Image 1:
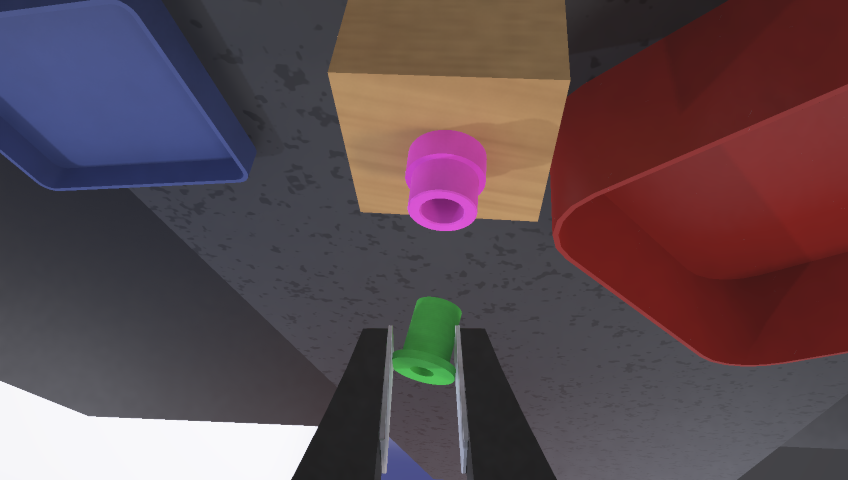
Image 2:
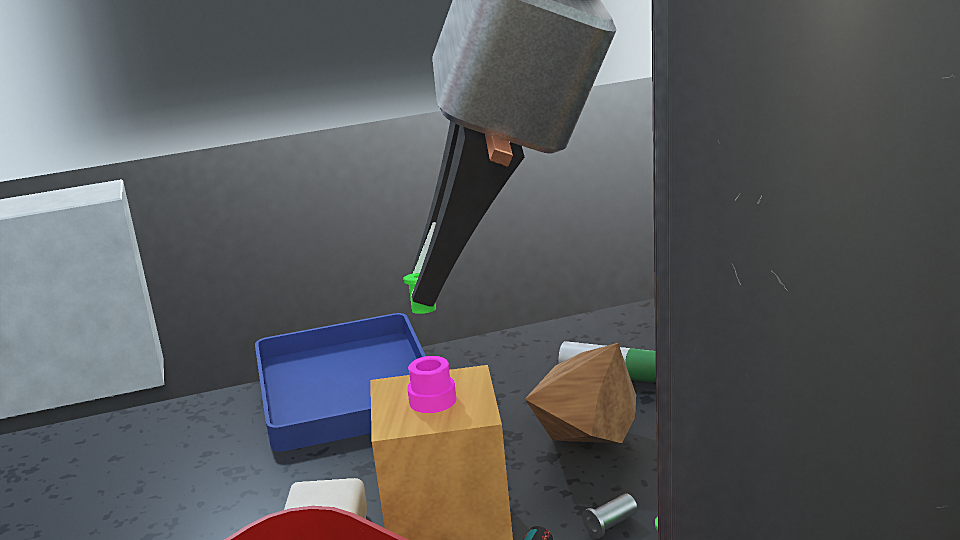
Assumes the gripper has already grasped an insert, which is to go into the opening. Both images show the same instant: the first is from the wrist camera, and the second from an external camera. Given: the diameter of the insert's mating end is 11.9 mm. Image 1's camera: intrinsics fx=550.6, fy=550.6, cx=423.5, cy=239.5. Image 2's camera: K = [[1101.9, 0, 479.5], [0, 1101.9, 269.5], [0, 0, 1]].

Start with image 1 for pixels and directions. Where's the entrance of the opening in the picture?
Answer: [442, 212]

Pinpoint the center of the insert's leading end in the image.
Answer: [439, 308]

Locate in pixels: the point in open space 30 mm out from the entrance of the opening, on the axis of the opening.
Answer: [433, 306]

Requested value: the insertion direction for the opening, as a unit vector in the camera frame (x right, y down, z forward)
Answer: [0.10, -0.84, 0.54]

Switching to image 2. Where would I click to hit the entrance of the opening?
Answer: [428, 364]

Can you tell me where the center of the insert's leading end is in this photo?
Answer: [424, 310]

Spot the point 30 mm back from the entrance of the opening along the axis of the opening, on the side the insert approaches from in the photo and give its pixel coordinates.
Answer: [421, 310]

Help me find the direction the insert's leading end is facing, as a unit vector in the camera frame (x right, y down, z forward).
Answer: [0.11, 0.97, 0.23]

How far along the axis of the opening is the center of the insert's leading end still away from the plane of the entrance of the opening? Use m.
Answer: 0.0309 m

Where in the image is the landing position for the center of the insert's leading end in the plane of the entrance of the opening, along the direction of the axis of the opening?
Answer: [430, 366]

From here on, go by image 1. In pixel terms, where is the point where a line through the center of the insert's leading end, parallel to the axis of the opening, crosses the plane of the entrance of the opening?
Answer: [447, 210]

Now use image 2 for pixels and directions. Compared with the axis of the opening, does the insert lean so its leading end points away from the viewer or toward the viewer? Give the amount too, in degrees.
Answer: 9 degrees toward

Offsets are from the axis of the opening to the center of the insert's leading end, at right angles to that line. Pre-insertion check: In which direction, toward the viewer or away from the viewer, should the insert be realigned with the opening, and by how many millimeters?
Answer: Away from the viewer, 1.6 mm

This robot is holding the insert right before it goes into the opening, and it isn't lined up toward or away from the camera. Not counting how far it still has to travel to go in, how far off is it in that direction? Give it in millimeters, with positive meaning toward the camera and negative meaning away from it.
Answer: +1.6 mm

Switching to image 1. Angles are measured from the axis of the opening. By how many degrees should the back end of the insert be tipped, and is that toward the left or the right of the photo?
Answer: 9°, toward the right.
